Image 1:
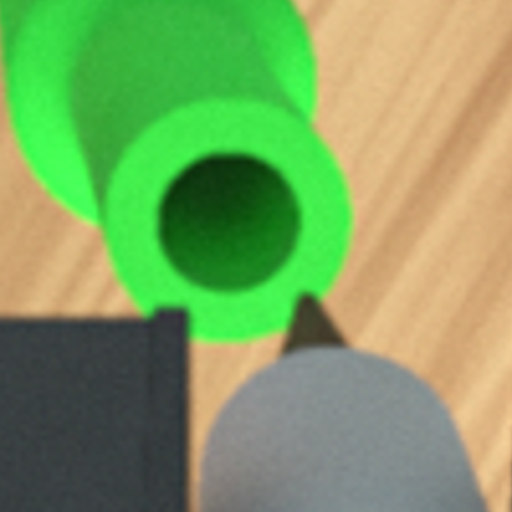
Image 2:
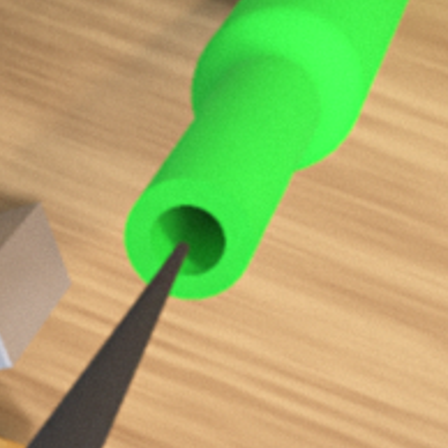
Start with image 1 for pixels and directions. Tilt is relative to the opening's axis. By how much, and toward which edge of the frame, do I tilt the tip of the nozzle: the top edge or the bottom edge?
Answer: 3.9° toward the top edge

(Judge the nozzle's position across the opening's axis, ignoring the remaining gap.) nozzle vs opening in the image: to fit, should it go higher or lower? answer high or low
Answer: high

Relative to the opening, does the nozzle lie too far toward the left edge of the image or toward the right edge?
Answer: It lies too far toward the right edge.

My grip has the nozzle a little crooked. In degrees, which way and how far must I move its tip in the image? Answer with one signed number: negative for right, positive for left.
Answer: 5.6°

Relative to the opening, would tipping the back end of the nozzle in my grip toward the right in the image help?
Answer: Yes
